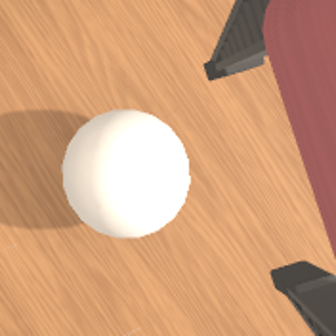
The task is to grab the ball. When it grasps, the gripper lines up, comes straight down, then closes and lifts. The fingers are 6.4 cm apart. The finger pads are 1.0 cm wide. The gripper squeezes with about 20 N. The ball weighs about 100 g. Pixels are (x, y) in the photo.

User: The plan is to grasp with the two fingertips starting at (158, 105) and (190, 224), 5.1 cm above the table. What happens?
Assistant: It slips out of the fingers as they lift.
